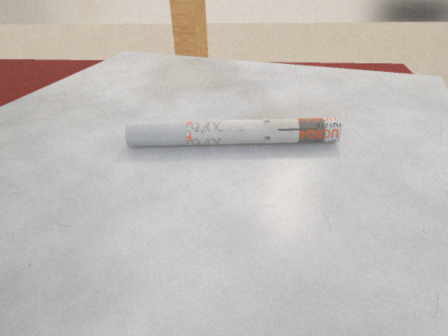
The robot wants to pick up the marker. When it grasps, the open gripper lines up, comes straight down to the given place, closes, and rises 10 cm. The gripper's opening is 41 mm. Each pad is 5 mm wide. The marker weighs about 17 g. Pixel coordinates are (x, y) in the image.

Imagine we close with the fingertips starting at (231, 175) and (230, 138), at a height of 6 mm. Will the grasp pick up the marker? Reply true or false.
false
